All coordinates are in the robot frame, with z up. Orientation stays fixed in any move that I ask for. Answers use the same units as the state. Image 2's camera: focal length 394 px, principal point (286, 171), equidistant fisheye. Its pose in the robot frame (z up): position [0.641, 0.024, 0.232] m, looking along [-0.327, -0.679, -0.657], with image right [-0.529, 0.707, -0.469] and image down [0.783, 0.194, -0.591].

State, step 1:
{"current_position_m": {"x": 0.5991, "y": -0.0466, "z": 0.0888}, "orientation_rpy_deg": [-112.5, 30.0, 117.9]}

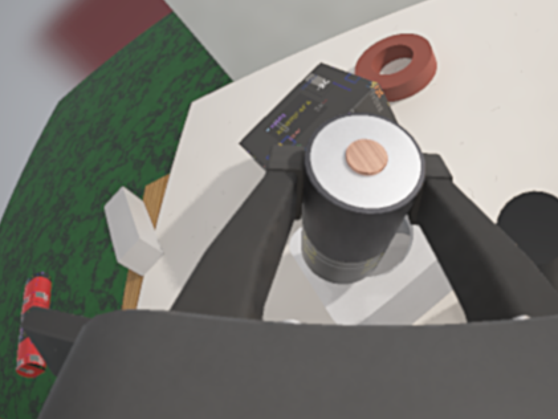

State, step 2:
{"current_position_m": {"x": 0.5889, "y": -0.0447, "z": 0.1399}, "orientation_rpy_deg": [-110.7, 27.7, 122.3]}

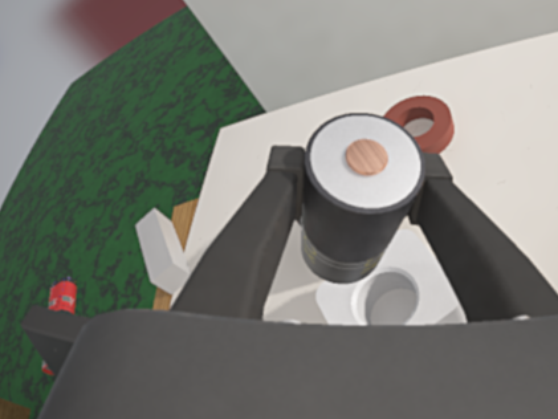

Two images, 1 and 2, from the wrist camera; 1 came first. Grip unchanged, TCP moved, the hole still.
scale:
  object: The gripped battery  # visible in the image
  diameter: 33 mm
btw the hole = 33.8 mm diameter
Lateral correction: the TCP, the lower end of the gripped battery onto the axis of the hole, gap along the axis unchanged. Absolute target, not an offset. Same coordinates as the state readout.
{"x": 0.5889, "y": -0.0447, "z": 0.1399}

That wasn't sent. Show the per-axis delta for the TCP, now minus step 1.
{"x": -0.0102, "y": 0.0019, "z": 0.0511}

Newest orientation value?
[-110.7, 27.7, 122.3]

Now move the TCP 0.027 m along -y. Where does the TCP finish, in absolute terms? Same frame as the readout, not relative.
{"x": 0.5889, "y": -0.0717, "z": 0.1399}
